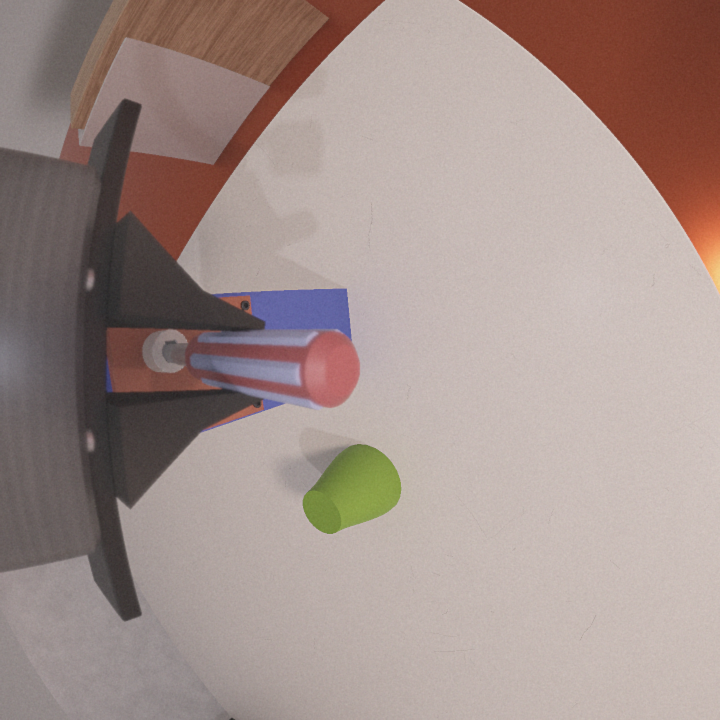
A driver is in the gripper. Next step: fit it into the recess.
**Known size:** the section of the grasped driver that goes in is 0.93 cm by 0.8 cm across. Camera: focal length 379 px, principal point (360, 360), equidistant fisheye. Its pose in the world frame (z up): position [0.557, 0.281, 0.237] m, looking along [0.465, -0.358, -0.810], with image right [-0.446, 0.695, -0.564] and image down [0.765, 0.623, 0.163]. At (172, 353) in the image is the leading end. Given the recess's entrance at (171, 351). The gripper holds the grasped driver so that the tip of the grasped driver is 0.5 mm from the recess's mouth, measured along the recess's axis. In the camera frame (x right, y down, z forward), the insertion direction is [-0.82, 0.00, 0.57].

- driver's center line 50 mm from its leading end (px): (226, 358)
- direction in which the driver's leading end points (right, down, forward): [-0.76, -0.05, 0.65]
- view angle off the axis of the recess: 27°
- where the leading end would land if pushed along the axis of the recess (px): (171, 353)

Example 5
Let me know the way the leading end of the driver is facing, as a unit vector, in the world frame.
[0.60, -0.79, -0.10]

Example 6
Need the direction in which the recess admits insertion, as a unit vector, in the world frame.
[0.63, -0.78, 0.00]

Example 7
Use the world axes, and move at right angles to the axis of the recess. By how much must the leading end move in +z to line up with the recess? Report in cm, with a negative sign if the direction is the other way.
0.00

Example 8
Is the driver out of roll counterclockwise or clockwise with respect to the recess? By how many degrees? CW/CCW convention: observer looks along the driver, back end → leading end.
clockwise, 9°

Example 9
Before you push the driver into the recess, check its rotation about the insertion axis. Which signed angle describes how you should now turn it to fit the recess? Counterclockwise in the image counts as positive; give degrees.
+9°

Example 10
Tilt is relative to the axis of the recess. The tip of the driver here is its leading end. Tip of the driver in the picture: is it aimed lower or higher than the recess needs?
higher

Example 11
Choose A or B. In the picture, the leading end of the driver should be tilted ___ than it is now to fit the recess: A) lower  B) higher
A

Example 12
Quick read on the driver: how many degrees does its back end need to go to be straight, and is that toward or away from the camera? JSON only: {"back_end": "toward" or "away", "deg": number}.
{"back_end": "away", "deg": 6}

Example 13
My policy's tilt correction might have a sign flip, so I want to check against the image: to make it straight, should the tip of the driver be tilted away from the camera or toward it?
The tip should be tilted toward the camera.
